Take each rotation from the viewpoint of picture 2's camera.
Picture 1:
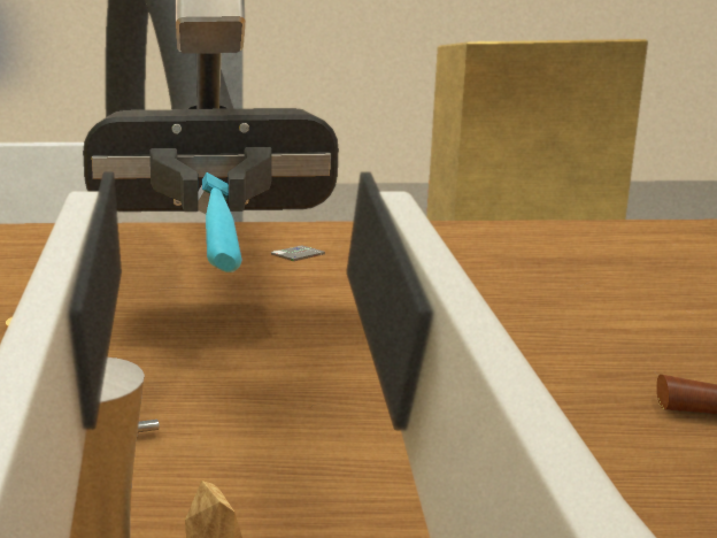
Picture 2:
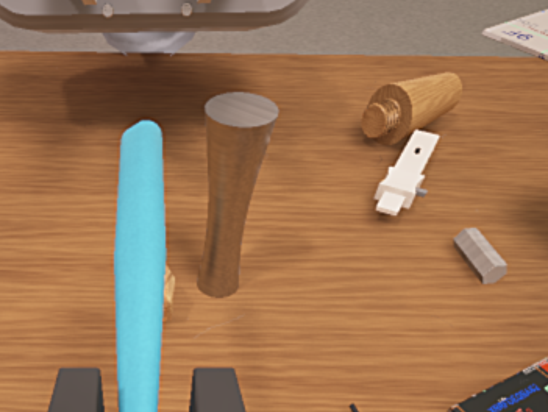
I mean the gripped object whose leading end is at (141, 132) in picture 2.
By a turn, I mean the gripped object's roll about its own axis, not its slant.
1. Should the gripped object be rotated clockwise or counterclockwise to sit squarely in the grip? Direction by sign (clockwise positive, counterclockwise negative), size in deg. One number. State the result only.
30
